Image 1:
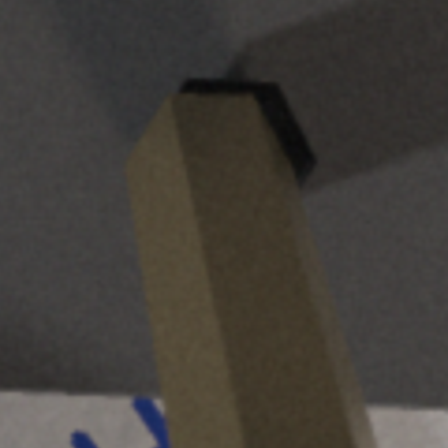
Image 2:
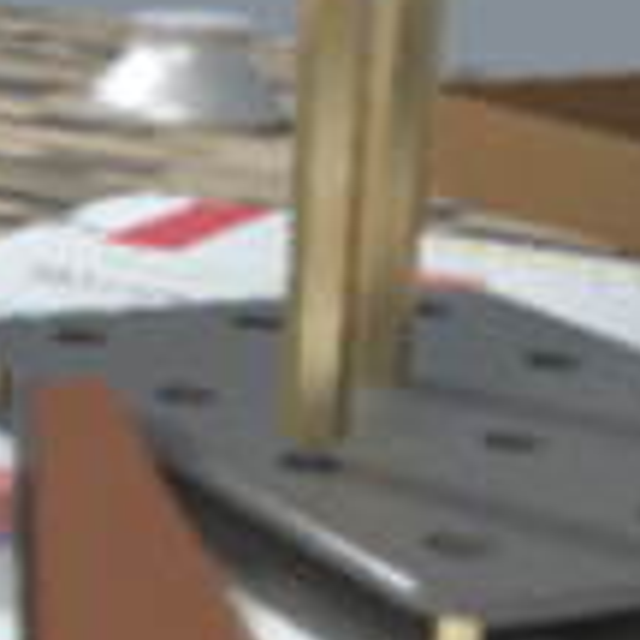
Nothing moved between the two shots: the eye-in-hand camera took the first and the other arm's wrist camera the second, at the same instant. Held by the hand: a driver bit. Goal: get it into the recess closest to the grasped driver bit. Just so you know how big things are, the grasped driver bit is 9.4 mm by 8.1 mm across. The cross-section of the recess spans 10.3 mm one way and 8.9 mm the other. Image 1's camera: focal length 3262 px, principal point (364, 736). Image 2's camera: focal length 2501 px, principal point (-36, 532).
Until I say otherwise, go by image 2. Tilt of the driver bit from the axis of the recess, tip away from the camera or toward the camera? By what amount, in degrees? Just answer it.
away, 5°
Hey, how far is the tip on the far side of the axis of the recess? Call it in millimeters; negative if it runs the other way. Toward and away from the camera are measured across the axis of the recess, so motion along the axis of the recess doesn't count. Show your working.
Image 2: tip at (312, 437), recess at (313, 463)
Image 1: tip at (207, 162), recess at (228, 157)
Let g be the gap along the axis, d the offset away from image 2's camera, and s the offset to the right in image 2
s ≈ -0.4 mm
In image 2 it looks 3.4 mm out along the axis: 0.96 g + 0.29 d = 3.4
In image 1 it looks -1.2 mm across the axis (right is positive): -0.74 d + 0.67 s = -1.2
Solving: g = 3.2 mm, d = 1.3 mm
So: +1.3
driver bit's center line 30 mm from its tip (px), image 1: (252, 353)
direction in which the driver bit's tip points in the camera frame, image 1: [-0.11, -0.46, 0.88]
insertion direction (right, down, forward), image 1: [-0.06, -0.39, 0.92]
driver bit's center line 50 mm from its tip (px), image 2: (334, 65)
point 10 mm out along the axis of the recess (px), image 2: (319, 391)
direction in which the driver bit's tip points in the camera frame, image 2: [0.00, 0.92, 0.40]
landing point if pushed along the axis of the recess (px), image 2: (310, 460)
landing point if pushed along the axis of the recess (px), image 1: (206, 149)
